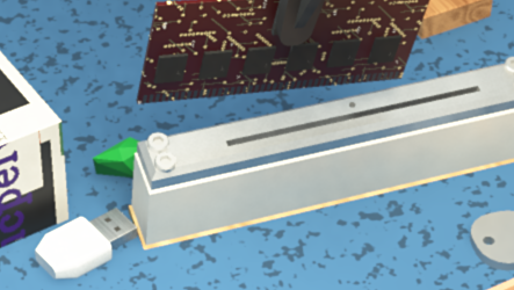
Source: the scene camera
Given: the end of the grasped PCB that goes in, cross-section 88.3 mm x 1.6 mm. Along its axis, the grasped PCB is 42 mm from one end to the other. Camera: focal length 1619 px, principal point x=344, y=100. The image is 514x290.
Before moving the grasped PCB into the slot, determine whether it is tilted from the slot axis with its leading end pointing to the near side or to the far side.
near side
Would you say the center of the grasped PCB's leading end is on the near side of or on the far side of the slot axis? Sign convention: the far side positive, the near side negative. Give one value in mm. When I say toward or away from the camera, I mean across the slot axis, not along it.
-9
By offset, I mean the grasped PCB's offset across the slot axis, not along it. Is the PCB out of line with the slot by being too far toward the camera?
Yes
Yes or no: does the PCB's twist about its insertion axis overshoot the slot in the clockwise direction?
Yes
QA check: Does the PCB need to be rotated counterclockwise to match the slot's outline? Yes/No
Yes
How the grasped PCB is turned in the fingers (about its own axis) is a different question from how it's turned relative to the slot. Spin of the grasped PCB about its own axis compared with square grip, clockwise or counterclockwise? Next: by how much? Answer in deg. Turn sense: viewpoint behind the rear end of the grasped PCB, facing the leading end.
0.6 degrees clockwise
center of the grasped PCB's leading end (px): x=272, y=89
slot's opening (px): x=356, y=114
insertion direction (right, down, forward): [-0.14, 0.62, 0.77]
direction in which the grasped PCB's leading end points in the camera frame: [-0.23, 0.67, 0.70]
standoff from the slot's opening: 16 mm
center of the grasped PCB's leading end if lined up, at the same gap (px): x=363, y=84
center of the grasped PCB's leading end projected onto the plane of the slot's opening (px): x=267, y=120
